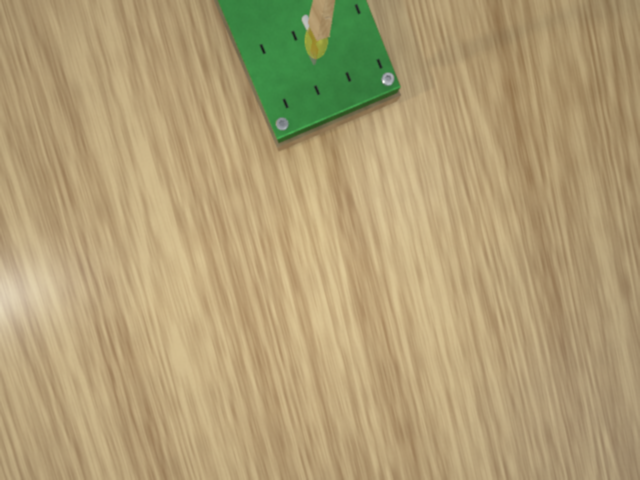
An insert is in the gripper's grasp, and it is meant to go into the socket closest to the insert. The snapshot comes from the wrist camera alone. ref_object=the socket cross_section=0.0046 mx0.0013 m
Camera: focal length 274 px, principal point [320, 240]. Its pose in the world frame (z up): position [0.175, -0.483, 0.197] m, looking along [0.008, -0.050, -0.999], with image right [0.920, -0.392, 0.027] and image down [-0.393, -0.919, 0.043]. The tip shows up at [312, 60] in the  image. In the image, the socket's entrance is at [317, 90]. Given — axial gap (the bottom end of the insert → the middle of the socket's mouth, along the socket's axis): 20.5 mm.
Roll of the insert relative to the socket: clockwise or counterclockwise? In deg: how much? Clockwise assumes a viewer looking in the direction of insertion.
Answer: Can't tell exactly from this view: somewhere between 13 degrees clockwise and 15 degrees counterclockwise. I'd look again from closer, or from another side.
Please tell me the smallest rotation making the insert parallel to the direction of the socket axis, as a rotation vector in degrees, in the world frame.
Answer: [3, -10, 0]
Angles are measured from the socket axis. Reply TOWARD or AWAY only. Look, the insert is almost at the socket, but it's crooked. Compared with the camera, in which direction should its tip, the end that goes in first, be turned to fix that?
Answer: AWAY
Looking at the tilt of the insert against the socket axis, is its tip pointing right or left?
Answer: Left
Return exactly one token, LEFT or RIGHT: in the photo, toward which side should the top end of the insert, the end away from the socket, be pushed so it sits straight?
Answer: LEFT
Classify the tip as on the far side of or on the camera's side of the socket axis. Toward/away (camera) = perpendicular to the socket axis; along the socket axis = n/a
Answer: Far side
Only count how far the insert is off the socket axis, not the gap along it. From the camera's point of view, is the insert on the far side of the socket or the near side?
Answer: The far side
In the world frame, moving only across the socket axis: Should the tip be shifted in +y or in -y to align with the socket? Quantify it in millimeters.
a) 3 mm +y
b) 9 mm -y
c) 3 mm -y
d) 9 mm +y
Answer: c
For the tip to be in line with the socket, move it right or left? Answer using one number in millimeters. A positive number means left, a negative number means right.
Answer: -2
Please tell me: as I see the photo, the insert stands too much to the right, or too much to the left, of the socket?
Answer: Too much to the left
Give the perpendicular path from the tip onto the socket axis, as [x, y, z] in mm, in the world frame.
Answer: [1.3, -2.9, 0.0]
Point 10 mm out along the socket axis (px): [317, 79]
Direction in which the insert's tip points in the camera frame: [-0.17, 0.07, 0.98]
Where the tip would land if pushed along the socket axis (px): [312, 85]
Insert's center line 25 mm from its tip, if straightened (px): [312, 15]
